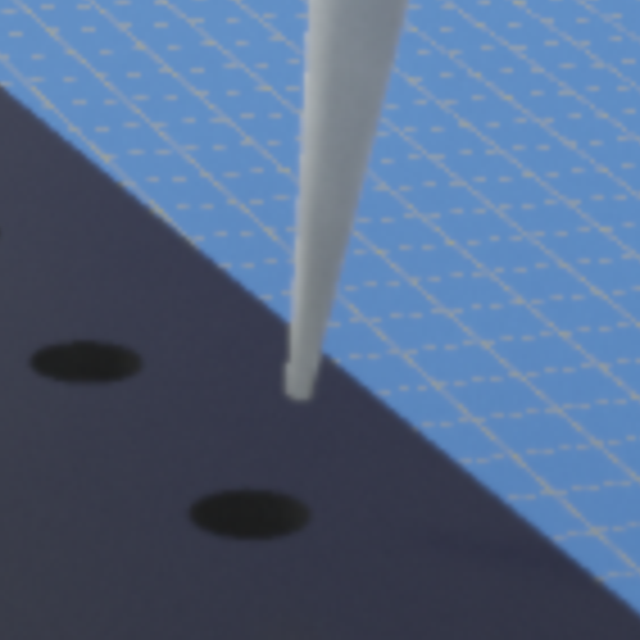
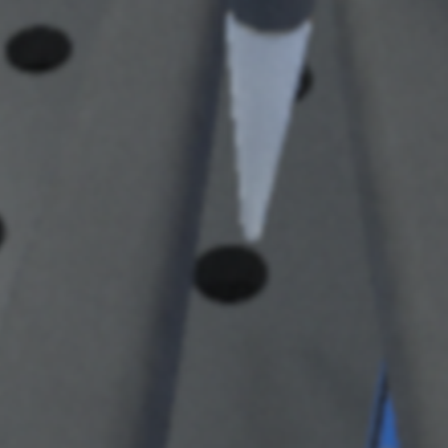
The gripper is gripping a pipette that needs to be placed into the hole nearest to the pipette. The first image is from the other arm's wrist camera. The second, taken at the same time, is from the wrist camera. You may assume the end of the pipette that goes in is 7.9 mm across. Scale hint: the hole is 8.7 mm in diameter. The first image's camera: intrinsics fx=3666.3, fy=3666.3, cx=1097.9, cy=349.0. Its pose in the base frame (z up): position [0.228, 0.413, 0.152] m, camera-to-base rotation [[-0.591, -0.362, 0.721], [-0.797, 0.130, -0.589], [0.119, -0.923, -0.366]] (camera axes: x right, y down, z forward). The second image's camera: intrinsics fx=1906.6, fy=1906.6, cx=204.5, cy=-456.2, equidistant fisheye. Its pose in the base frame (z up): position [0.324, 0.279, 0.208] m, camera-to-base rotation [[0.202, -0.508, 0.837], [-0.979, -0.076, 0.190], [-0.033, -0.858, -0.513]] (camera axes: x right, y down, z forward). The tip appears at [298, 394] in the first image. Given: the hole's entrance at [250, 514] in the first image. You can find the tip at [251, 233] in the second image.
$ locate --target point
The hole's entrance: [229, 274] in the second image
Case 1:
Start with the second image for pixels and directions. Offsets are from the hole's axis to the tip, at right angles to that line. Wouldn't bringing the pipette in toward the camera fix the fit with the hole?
No
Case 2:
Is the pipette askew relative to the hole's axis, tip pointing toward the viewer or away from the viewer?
Away
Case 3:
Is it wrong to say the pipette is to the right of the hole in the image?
No
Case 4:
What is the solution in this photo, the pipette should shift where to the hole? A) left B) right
A
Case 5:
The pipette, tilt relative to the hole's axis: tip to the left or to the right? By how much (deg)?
Left, 3°
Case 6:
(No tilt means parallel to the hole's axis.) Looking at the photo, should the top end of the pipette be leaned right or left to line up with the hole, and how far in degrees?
Left, 3°
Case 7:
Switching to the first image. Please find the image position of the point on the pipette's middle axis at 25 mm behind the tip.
[348, 67]
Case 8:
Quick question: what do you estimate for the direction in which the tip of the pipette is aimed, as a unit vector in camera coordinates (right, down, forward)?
[-0.22, 0.90, 0.37]
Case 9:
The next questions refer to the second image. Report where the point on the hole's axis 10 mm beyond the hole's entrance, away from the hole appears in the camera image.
[227, 218]
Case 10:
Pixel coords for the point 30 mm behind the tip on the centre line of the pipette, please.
[265, 57]
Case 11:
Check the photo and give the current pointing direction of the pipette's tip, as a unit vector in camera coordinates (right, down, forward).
[-0.03, 0.81, 0.58]
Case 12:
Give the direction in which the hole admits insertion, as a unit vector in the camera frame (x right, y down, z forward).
[0.03, 0.86, 0.51]
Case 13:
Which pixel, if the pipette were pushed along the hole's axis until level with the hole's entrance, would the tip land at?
[253, 286]
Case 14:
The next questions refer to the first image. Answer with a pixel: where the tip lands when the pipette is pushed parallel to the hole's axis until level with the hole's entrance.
[293, 514]
